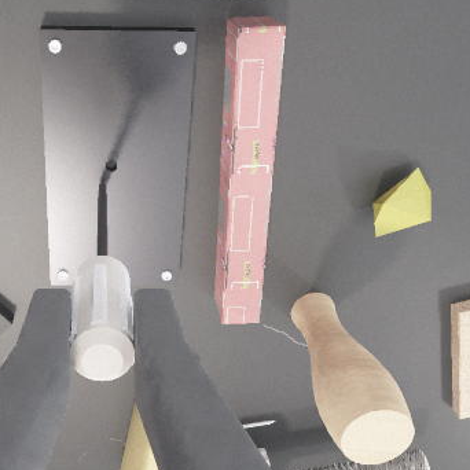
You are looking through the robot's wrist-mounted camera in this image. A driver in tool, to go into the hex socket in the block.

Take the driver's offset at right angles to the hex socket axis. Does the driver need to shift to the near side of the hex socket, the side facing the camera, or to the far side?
near

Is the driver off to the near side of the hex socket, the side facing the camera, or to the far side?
far

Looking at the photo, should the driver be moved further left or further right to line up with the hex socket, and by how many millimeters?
Further right, 3.6 mm
